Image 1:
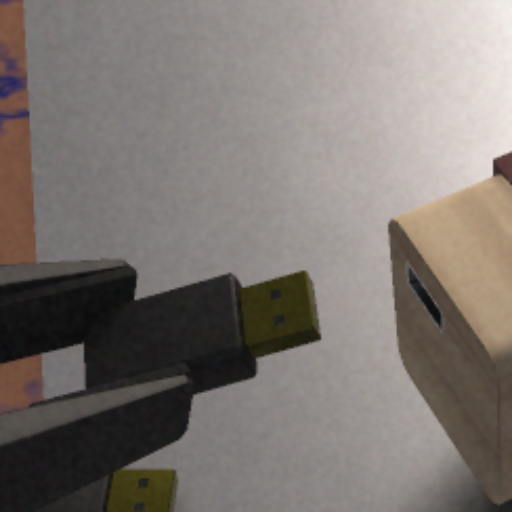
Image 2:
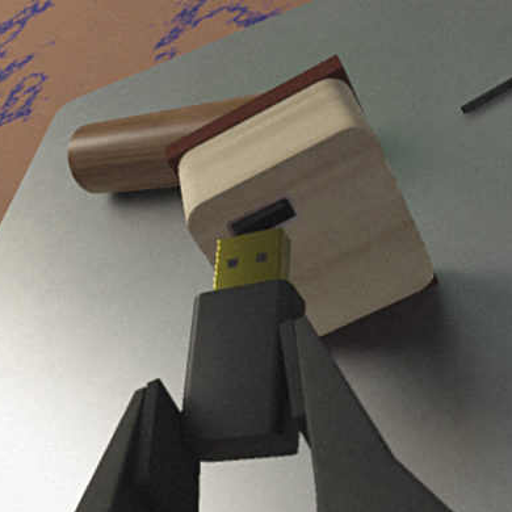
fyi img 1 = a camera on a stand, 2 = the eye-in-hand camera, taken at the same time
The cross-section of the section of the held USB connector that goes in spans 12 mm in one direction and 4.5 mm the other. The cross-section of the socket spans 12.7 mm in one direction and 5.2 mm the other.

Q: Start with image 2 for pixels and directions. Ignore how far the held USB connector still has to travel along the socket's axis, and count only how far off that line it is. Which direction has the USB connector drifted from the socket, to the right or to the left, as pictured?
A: It has drifted to the left.
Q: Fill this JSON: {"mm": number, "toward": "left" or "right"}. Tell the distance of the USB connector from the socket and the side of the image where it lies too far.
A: {"mm": 2.5, "toward": "left"}
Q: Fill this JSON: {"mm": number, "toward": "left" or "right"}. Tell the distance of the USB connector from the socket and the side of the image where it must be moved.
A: {"mm": 2.5, "toward": "right"}
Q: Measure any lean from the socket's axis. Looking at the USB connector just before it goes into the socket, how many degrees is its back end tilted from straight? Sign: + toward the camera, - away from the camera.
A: -18°
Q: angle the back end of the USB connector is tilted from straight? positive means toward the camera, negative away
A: -18°
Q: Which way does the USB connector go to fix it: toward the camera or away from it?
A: Away from the camera, 10.5 mm.
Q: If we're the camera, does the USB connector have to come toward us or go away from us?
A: away from us
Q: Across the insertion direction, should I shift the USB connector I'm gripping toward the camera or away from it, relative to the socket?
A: I should shift it away from the camera.
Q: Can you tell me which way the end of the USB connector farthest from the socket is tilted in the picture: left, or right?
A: Left
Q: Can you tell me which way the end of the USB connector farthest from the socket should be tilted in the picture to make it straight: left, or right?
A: Right
